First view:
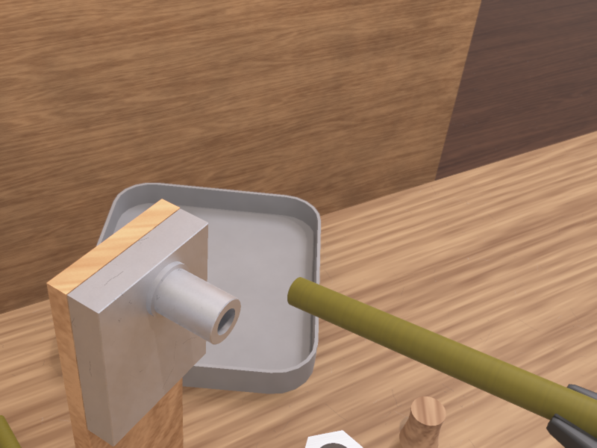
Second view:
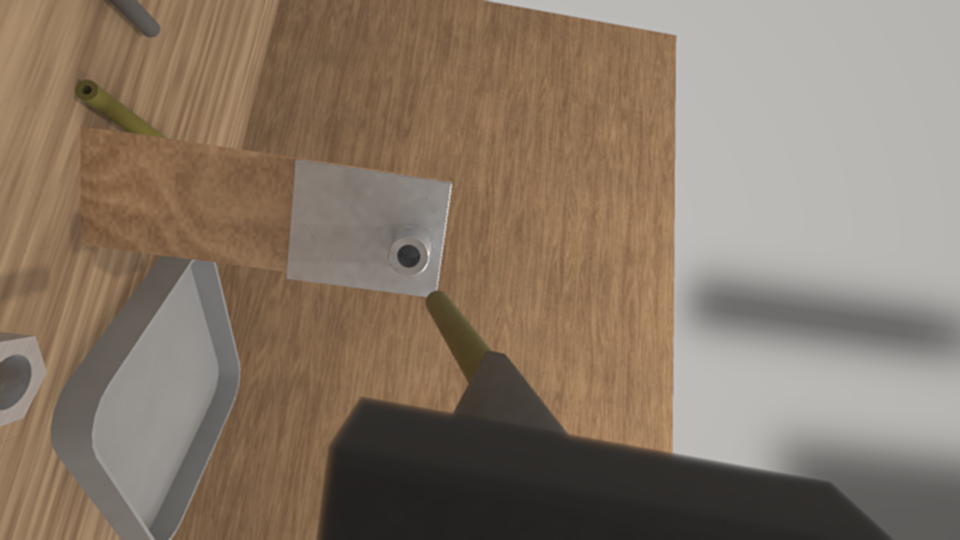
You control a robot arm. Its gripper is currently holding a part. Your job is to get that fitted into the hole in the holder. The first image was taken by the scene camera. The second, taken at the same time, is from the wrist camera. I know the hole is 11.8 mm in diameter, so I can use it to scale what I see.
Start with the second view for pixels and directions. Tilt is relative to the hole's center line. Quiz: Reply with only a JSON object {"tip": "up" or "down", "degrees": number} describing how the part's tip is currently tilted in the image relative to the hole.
{"tip": "down", "degrees": 2.5}
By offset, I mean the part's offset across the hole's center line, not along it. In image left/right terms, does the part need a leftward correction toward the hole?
Yes
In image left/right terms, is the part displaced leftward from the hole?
No
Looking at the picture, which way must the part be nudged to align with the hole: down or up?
Up
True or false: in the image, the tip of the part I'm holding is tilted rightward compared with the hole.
False
